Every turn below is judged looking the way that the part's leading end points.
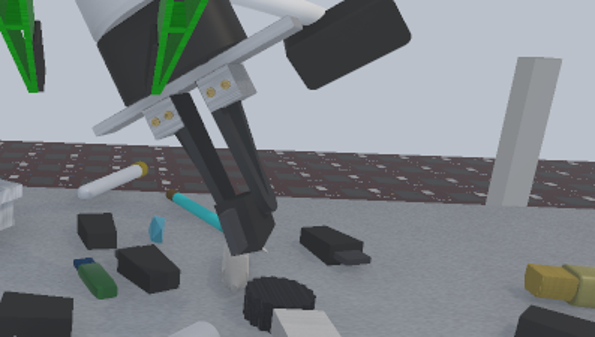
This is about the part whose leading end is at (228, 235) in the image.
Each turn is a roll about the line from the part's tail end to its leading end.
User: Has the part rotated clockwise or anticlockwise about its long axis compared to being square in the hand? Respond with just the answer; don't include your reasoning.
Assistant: Anticlockwise
